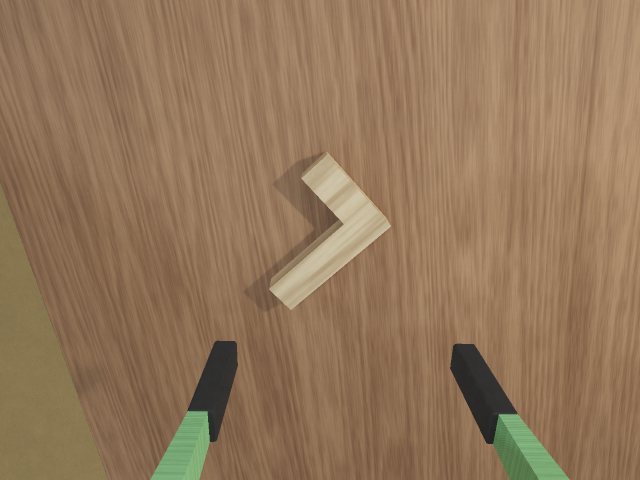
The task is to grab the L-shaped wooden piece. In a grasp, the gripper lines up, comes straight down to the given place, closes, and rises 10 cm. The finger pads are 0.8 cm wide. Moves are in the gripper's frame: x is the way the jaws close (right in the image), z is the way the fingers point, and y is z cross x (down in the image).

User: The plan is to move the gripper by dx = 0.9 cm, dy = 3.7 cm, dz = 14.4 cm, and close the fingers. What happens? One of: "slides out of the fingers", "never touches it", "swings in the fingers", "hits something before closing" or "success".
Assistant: hits something before closing

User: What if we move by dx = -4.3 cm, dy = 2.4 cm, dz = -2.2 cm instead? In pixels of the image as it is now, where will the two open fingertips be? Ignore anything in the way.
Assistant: (95, 455) and (330, 456)

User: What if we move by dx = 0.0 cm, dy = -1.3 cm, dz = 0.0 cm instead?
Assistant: (236, 322) and (455, 325)

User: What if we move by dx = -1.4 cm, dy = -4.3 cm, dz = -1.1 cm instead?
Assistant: (177, 250) and (432, 254)
